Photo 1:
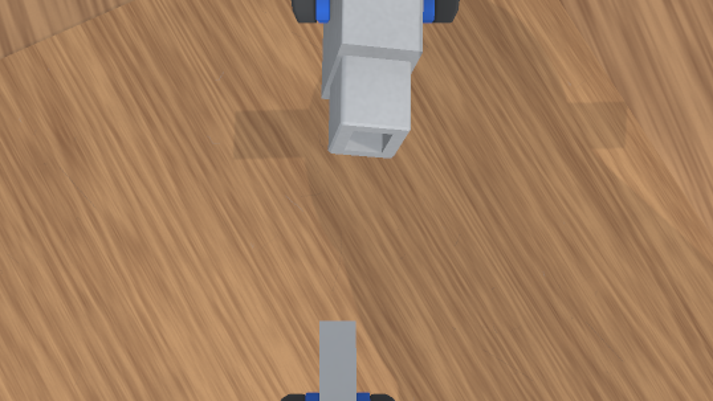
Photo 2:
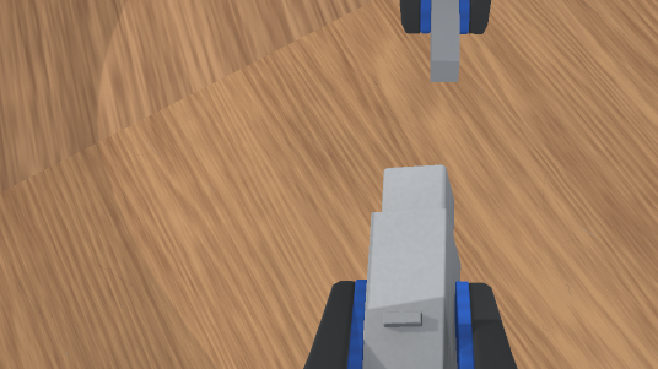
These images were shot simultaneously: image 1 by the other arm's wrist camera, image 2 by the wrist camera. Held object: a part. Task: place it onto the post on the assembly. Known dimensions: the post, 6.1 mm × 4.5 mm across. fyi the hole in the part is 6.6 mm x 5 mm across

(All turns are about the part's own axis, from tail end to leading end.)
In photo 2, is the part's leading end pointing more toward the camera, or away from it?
Away
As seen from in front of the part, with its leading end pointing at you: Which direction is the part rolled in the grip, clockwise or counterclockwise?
Clockwise
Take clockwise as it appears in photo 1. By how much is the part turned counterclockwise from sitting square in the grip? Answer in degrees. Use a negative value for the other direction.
-9.6
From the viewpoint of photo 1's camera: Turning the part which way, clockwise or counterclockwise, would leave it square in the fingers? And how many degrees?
9.6° counterclockwise
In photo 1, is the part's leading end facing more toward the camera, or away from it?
Toward
